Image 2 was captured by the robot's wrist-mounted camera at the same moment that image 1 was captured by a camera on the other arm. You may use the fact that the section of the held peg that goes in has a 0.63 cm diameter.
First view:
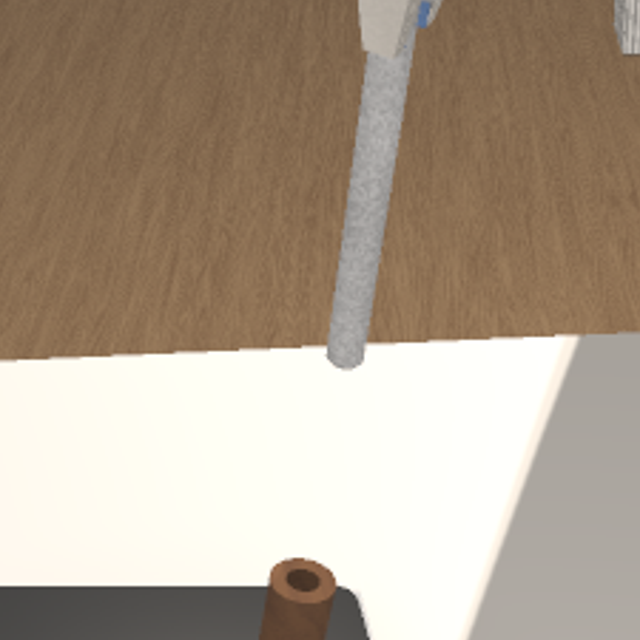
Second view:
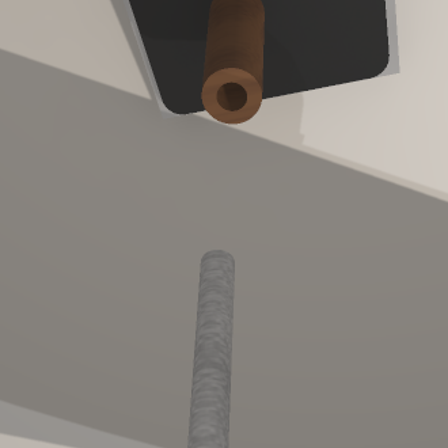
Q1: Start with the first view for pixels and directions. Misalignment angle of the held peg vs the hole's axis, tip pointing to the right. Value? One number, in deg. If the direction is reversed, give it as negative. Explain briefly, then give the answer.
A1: Tip at (344, 362)
30 mm back along its center line: (369, 194)
If it were straight, that would be at (376, 196)
The difference has a component of 7.2 px to the left
At about 6.57 px/mm, that's 7.2 / 6.57 = 1.1 mm
Its back end leans asin(1.1 / 30) = 2° that way, so its tip points to the right
Answer: 2
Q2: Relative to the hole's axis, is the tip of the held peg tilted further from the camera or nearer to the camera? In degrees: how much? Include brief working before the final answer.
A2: If it were straight, the held peg would be seen about 59° from end-on
It's seen about 59° from end-on
Its back end leans 59 - 59 = 0°
Answer: 0°
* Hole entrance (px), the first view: (303, 580)
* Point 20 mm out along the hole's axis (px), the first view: (318, 500)
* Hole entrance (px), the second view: (231, 96)
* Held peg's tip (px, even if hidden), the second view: (218, 260)
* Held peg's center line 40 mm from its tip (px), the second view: (208, 433)
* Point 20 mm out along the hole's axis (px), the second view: (228, 155)
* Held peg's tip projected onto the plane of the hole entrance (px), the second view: (228, 96)
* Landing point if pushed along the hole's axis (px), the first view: (302, 582)
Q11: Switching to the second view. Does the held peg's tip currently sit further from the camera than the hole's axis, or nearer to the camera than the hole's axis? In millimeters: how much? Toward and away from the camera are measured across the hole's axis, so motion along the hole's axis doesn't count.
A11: Nearer, 0.2 mm
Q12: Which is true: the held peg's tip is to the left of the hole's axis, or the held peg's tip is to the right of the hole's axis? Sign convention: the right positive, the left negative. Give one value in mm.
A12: -0.7
